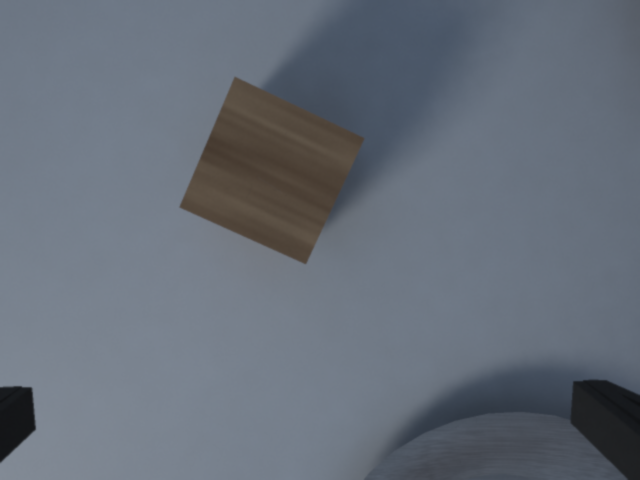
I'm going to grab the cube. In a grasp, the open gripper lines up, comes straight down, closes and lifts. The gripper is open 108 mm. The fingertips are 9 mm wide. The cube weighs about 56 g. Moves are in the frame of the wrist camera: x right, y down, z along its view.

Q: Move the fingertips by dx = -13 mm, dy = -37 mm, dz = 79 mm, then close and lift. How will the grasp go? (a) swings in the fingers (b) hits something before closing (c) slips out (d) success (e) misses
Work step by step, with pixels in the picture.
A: Open fingertips: (122, 231) and (424, 228)
Their height above the table: 31 mm
Way in: clear.
The fingers overlap it by 15 mm from their tips.
They meet a corner or a slope.
That's too steep for friction to hold.
Answer: c
